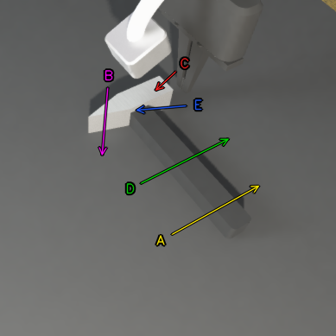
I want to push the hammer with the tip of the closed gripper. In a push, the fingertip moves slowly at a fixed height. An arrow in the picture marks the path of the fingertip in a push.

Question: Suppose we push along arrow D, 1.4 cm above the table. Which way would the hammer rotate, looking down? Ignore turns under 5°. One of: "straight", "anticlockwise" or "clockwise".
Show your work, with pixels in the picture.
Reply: The push goes from [140, 183] to [227, 139].
In the picture, it goes mostly right.
The center of mass is at [139, 110].
The push's line passes below the center of mass.
Pushing right, below the center of mass, turns it counterclockwise.
Answer: anticlockwise
